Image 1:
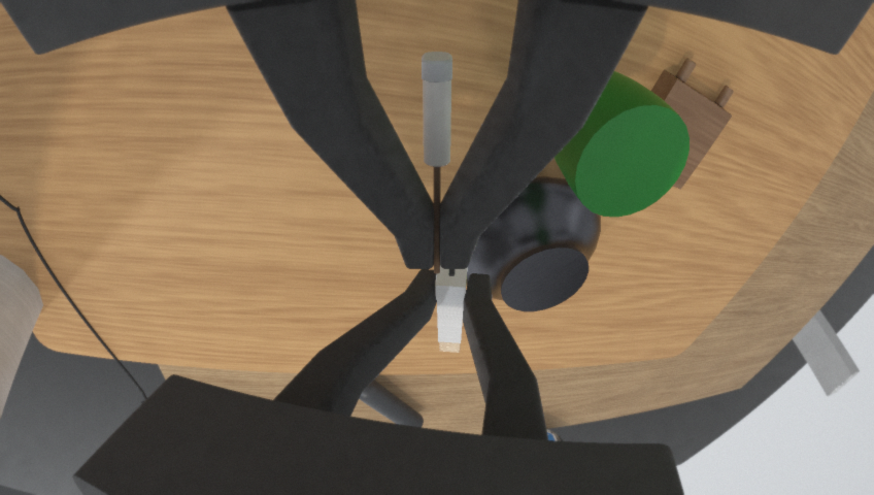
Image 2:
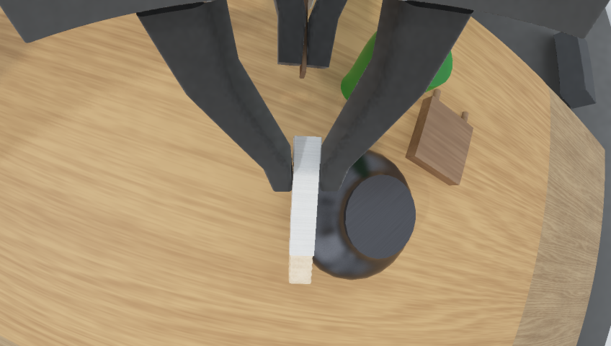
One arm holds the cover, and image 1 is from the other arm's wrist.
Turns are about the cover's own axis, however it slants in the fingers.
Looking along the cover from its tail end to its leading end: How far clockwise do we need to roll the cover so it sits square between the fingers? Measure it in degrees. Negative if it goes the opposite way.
-3

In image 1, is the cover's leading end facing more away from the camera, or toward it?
toward
